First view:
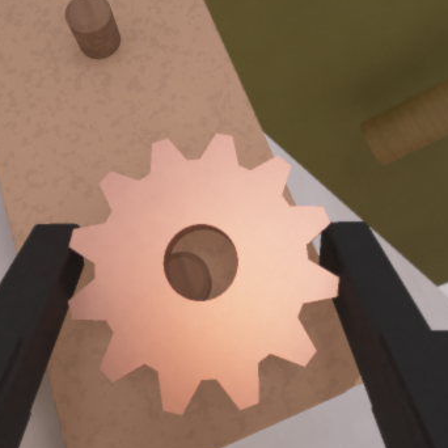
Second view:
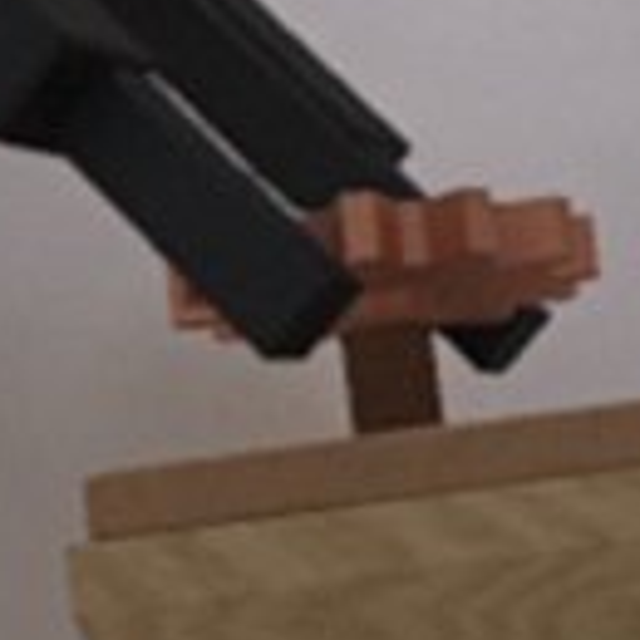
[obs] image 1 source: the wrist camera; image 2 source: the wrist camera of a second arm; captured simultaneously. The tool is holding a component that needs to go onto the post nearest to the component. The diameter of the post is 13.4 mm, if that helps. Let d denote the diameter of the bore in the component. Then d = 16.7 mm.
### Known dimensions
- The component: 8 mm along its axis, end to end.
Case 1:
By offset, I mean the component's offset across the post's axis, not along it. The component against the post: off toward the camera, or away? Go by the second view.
toward the camera
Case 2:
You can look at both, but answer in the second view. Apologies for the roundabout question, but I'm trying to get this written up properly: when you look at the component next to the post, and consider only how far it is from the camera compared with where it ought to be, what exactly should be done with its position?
Move it farther from the camera
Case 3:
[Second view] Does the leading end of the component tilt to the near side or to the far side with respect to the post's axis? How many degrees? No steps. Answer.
Near side, 2 degrees
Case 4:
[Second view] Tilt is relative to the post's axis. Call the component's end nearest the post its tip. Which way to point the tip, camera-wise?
Away from the camera.
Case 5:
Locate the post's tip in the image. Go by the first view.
(182, 279)
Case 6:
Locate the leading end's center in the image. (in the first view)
(203, 265)
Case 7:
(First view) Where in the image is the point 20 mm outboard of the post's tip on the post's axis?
(175, 272)
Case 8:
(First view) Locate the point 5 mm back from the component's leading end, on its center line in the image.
(201, 263)
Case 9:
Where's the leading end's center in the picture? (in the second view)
(387, 301)
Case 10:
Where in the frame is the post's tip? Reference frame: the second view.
(384, 318)
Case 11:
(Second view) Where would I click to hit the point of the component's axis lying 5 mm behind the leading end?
(383, 267)
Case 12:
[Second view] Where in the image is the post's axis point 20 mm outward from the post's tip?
(366, 182)
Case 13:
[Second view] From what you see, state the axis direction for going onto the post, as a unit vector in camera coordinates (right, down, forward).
[0.14, 0.99, -0.09]
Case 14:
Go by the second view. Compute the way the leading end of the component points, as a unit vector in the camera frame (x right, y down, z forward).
[0.13, 0.98, -0.13]
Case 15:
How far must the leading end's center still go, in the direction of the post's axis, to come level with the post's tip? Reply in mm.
1.5 mm
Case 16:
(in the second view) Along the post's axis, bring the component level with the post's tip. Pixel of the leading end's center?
(389, 311)
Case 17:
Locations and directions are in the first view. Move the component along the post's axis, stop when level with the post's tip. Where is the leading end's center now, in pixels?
(203, 265)
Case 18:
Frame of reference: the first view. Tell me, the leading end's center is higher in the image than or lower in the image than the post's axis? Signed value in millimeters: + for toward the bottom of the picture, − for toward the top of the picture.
-3.1
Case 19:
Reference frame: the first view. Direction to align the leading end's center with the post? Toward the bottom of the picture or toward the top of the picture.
Down
